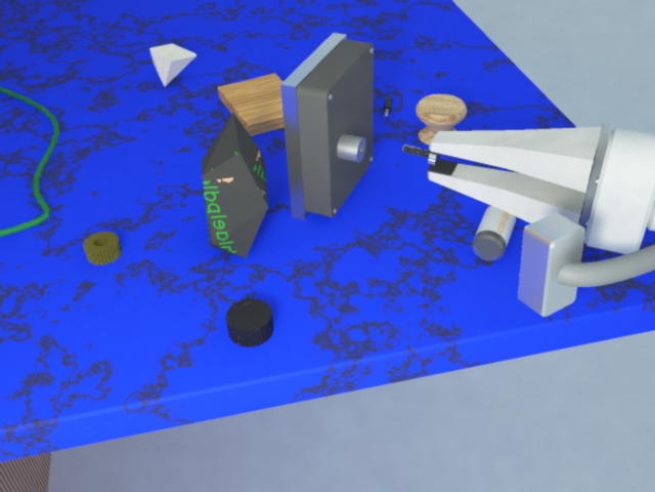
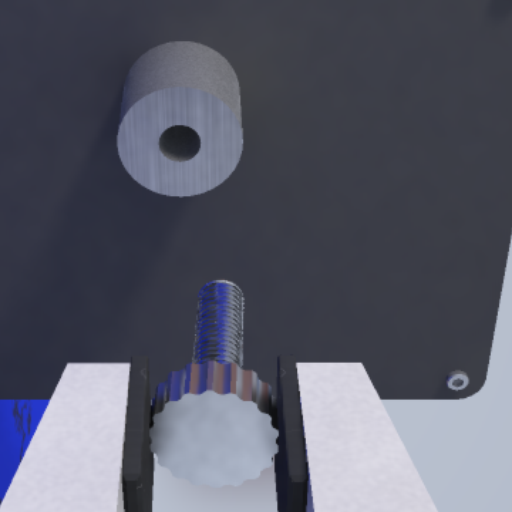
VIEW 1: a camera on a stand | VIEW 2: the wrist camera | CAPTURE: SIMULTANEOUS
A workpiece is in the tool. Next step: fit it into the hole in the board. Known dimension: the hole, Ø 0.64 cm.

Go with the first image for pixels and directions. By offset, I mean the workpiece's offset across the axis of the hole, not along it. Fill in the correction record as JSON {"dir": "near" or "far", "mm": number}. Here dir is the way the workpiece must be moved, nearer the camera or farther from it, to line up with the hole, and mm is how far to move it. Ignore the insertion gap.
{"dir": "near", "mm": 1.0}
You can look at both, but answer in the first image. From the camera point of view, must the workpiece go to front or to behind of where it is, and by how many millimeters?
To front, 1.0 mm
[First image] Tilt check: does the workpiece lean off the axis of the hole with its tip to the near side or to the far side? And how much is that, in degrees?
Near side, 0.2°
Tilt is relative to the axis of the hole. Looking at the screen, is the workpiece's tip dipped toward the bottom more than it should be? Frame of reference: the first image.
No
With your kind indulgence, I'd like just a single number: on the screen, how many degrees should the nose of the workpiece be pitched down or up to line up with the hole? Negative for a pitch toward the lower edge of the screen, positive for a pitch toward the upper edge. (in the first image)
-3.0°
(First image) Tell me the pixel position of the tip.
(403, 148)
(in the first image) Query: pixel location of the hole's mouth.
(361, 150)
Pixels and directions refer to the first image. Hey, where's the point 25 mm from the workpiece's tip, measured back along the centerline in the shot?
(435, 156)
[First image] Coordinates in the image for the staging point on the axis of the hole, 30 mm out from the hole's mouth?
(398, 157)
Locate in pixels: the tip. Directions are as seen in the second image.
(220, 296)
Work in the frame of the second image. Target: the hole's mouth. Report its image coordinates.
(179, 143)
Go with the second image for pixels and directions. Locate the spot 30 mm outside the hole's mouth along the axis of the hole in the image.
(176, 258)
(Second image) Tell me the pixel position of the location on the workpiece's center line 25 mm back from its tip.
(213, 429)
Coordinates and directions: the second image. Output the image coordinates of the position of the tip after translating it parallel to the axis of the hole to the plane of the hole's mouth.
(217, 170)
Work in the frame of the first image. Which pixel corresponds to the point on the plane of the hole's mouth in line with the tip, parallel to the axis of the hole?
(363, 140)
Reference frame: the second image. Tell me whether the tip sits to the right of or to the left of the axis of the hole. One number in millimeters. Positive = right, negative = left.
5.8
